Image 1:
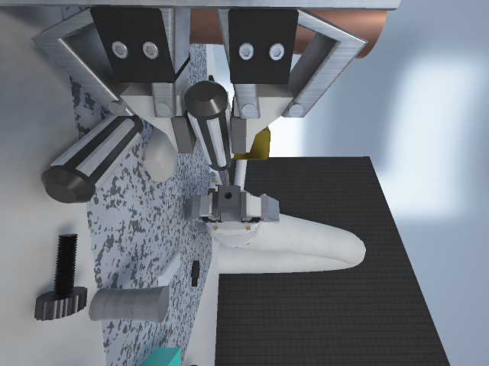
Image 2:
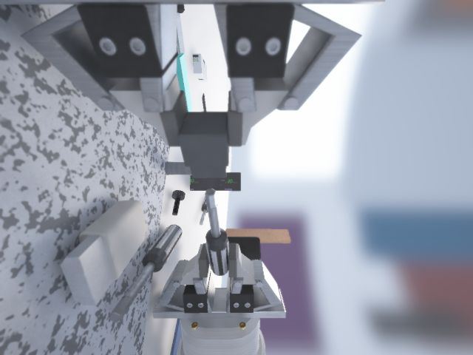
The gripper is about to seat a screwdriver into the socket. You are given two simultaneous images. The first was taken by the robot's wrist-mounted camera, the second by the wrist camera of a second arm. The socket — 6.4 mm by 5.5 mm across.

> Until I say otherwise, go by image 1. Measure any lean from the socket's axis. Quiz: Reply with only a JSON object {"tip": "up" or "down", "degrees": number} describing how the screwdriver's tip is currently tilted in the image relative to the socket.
{"tip": "down", "degrees": 2}
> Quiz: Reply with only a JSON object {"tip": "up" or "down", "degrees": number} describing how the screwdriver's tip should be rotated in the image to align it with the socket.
{"tip": "up", "degrees": 2}
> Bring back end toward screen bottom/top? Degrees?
Toward screen bottom, 2°
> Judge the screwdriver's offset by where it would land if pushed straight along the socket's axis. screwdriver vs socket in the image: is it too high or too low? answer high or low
high
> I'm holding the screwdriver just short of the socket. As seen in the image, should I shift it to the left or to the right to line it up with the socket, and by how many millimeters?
To the right, 1.0 mm
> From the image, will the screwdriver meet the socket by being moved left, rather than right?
No
